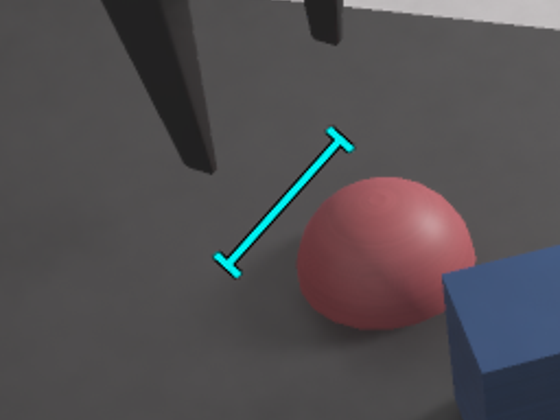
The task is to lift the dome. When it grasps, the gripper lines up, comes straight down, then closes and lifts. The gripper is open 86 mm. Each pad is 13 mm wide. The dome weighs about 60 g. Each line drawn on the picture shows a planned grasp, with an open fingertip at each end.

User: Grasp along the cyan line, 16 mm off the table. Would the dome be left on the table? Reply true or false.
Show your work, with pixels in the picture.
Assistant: Open fingertips: (227, 265) and (340, 139)
Way in: clear.
Between the pads: nothing. They close 9 mm to the side of it.
Answer: true
